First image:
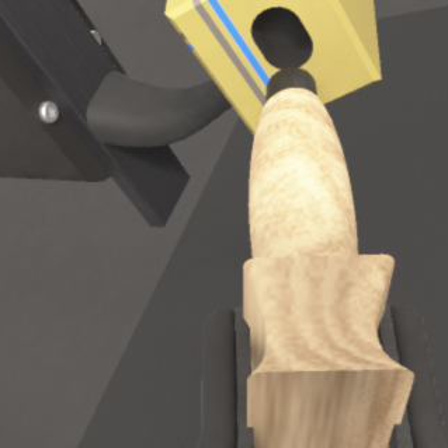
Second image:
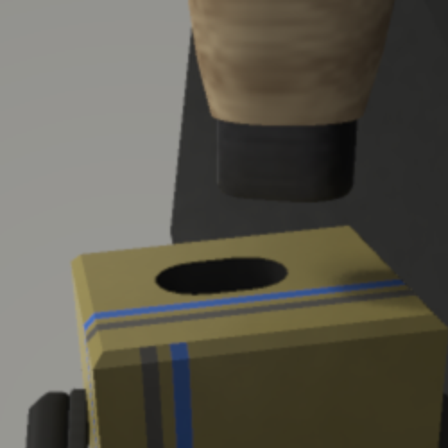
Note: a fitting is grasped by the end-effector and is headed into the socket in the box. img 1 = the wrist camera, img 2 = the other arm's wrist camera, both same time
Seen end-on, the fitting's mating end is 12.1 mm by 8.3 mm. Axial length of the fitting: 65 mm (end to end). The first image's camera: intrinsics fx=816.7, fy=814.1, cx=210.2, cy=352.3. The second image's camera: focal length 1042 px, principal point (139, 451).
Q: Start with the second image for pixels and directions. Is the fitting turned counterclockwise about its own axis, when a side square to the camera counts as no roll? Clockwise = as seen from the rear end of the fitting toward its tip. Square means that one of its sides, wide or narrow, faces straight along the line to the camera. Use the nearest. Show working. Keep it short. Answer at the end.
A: Across its tip, its midline runs from (223, 185) to (347, 194)
Square to the camera, that would run from (219, 190) to (349, 189)
So it's rolled about 16° clockwise
=> No
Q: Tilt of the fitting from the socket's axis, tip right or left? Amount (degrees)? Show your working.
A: Tip at (284, 189)
10 mm back along its center line: (287, 69)
If it were straight, that would be at (284, 71)
The difference has a component of 3.1 px right
At about 12.12 px/mm, that's 3.1 / 12.12 = 0.3 mm
Its rear end leans asin(0.3 / 10) = 2° that way, so its tip points left
=> Left, 2°
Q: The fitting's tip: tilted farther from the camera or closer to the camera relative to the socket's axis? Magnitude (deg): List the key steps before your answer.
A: If it were straight, the fitting would be seen about 73° from end-on
It's seen about 76° from end-on
Its rear end leans 76 - 73 = 3° farther from the camera, so its tip points closer to the camera
=> Closer, 3°
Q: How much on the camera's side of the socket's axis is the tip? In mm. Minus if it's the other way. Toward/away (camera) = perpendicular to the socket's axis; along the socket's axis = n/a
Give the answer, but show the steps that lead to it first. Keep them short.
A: The second image: tip at (284, 189), socket at (221, 275)
The first image: tip at (290, 96), socket at (282, 39)
Let g be the gap along the axis, d the offset away from the second image's camera, and s the offset to the right in the second image
s ≈ 5.7 mm
In the second image it looks 7.2 mm out along the axis: 0.93 g + 0.36 d - 0.01 s = 7.2
In the first image it looks 1.5 mm across the axis (right is positive): 0.96 d + 0.3 s = 1.5
Solving: g = 7.9 mm, d = -0.2 mm
=> 0.2
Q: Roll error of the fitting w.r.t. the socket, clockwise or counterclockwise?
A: Clockwise
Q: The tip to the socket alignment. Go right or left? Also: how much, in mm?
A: Left, 5.7 mm
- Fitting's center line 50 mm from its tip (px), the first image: (312, 337)
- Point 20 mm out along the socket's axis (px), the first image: (281, 116)
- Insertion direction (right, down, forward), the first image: [0.06, -0.81, 0.58]
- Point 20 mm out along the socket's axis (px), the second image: (215, 47)
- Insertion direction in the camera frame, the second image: [0.07, 0.86, 0.51]
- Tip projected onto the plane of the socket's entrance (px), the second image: (283, 274)
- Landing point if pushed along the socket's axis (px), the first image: (290, 68)
